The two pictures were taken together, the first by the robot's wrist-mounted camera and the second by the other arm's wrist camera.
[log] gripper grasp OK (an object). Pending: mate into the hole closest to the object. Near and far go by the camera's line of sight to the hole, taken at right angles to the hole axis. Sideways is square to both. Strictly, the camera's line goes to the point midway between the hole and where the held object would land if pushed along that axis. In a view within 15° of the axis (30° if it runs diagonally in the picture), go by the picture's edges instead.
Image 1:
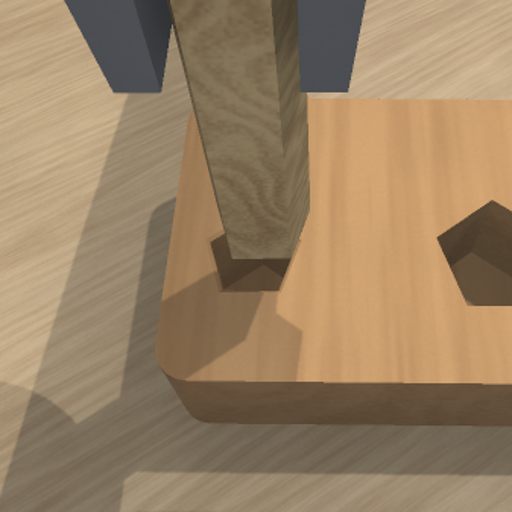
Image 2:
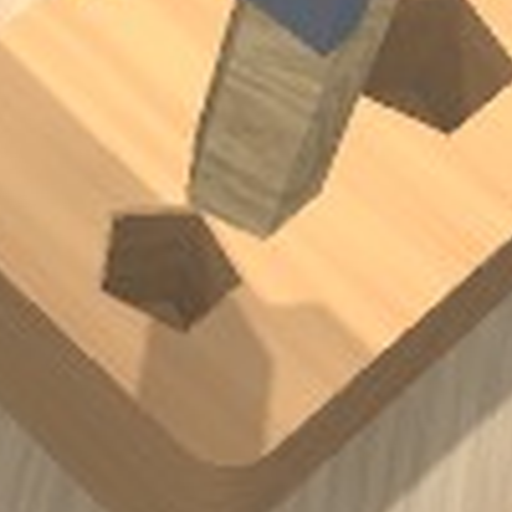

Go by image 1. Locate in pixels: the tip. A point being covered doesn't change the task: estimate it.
(263, 222)
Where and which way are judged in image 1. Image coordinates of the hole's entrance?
(252, 253)
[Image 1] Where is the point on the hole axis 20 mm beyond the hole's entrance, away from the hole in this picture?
(244, 209)
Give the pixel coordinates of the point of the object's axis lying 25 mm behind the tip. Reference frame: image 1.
(253, 149)
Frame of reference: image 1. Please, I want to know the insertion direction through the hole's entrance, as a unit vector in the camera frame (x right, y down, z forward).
[0.00, 0.55, 0.83]
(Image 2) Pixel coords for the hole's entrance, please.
(168, 262)
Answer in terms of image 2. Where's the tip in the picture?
(248, 179)
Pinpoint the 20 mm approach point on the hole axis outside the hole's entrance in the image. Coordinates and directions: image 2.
(191, 188)
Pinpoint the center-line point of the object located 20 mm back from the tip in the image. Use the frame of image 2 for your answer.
(277, 94)
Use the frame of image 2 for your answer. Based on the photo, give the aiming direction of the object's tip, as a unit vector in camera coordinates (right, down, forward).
[0.01, 0.59, 0.81]
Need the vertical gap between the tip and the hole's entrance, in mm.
24.0
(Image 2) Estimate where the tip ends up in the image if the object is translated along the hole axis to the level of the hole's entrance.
(216, 269)
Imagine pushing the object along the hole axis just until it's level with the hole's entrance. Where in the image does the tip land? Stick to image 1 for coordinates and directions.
(271, 274)
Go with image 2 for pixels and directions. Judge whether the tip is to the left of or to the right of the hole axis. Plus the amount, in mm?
6.6 mm right
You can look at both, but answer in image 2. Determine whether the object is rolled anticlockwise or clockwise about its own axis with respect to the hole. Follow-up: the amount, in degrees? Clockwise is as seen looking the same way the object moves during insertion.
1° anticlockwise
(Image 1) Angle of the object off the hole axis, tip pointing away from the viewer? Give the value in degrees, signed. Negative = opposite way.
0
